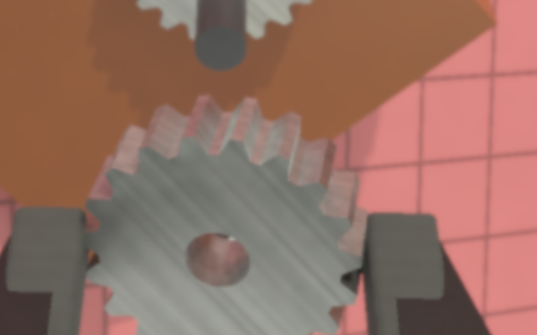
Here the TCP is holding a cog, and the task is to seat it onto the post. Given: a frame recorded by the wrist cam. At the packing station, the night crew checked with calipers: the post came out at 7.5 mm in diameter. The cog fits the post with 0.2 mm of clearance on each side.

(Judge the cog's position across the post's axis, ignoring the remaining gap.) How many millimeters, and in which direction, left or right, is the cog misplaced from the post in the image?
1.8 mm, right
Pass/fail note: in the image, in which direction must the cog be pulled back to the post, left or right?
Left
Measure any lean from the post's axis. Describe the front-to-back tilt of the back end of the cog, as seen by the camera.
Leaning toward the camera
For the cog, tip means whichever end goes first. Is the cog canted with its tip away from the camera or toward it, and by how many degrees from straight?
Tip away from the camera, 5°
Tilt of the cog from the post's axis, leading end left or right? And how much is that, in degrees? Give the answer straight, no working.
Right, 10 deg
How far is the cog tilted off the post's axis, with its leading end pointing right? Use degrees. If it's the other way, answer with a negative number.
10
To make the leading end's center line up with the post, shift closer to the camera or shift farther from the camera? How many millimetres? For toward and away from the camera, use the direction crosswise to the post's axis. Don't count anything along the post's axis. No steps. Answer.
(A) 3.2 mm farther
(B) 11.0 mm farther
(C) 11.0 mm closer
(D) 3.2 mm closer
D
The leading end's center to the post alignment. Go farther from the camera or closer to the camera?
Closer
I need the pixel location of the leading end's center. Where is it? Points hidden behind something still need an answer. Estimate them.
[231, 214]
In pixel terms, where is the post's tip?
[220, 48]
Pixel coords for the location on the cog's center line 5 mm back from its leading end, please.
[224, 237]
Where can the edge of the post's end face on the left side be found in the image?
[194, 48]
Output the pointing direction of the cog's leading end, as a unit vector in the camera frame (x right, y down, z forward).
[0.20, -0.51, 0.83]
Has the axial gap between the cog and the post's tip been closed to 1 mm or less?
No
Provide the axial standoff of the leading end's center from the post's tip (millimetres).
33.2 mm
